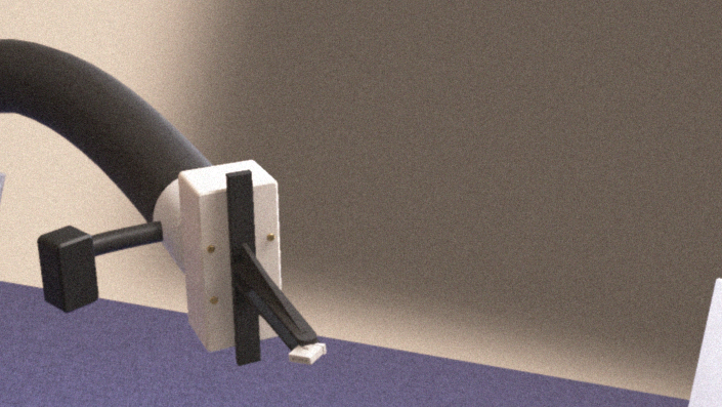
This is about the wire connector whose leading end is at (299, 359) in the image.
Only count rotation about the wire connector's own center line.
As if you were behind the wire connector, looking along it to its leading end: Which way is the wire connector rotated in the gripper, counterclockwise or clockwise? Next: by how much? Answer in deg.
clockwise, 7 deg
